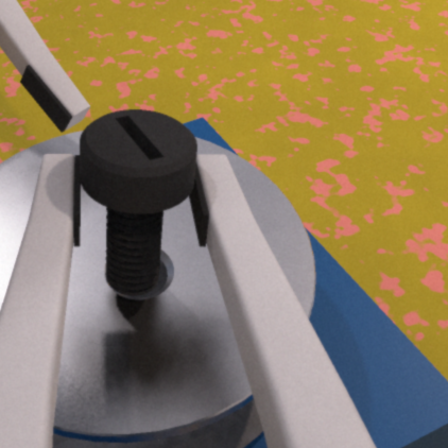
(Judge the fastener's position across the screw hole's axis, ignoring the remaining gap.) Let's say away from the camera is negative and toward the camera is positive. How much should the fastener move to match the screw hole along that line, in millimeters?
-6.2 mm
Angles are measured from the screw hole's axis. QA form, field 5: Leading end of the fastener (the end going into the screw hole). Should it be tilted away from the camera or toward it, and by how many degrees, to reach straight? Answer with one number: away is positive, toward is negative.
6°
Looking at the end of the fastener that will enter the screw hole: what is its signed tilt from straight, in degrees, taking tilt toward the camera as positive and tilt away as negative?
6°
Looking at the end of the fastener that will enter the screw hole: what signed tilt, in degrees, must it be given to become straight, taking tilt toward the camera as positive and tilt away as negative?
-6°
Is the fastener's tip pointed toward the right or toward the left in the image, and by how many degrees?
Toward the left, 5°
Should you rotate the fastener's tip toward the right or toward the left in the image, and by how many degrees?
Toward the right, 5°
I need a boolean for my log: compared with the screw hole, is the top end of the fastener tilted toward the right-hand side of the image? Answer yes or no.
yes
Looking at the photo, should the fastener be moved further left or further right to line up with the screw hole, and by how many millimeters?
Further right, 2.1 mm
